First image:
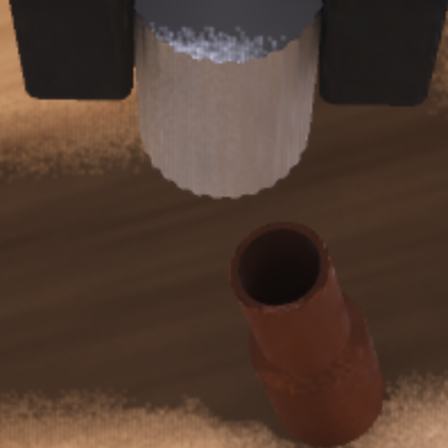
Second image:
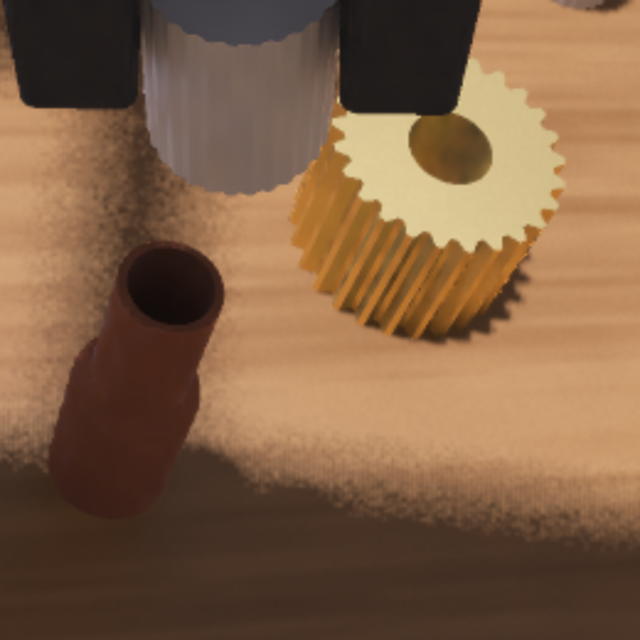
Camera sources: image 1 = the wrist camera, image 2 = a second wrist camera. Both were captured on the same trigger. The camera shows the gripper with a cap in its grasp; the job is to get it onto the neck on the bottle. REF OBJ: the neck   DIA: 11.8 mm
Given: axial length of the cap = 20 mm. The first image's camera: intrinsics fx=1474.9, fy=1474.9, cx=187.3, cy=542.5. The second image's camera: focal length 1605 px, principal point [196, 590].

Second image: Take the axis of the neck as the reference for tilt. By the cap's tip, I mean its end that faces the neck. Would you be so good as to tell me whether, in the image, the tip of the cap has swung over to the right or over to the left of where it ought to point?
It has swung 11° over to the right.
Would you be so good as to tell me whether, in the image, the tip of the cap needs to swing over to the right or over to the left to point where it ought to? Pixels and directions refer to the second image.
It needs to swing 11° over to the left.
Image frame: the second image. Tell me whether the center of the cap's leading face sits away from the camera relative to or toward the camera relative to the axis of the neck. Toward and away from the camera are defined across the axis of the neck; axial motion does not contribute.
toward
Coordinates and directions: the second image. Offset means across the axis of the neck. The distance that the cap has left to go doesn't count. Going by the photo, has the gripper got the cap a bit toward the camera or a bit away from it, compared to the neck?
A bit toward the camera, 1 mm.
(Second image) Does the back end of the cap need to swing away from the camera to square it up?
Yes
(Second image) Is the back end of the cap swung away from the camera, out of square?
No
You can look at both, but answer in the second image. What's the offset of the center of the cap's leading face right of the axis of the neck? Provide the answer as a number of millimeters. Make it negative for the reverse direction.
1
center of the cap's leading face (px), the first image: [224, 124]
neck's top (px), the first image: [279, 267]
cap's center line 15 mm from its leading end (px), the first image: [226, 22]
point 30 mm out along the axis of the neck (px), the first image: [226, 131]
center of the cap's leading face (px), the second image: [238, 116]
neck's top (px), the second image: [171, 286]
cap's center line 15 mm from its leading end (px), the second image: [241, 3]
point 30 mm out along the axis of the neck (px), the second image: [236, 100]
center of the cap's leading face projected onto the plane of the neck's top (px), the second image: [174, 295]
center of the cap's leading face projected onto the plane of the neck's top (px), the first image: [276, 258]
